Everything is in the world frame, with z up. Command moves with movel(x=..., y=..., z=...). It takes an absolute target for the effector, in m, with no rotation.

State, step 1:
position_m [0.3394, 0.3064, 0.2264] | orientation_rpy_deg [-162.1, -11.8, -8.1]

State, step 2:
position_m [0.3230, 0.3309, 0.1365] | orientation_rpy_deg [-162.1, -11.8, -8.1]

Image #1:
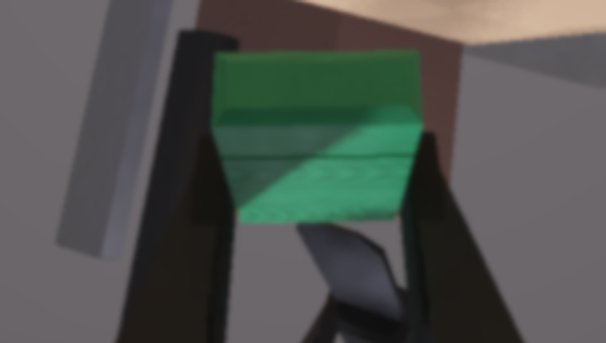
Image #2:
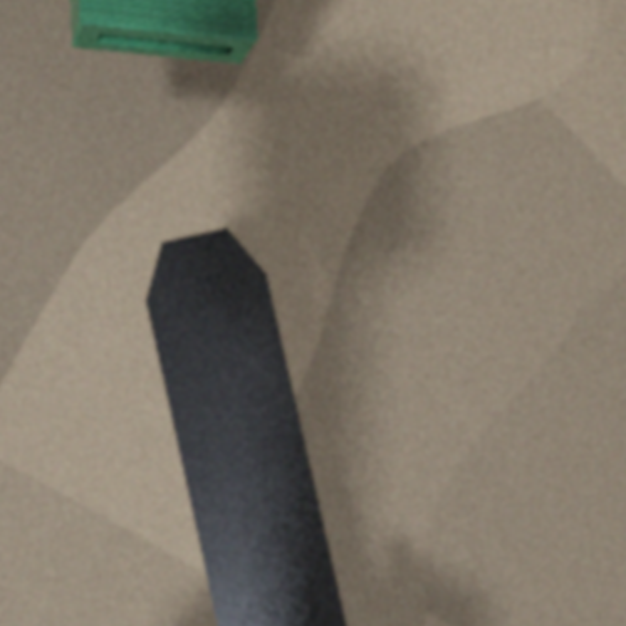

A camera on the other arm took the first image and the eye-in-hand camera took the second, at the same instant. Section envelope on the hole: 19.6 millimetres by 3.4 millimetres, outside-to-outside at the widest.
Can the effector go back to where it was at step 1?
movel(x=0.3394, y=0.3064, z=0.2264)
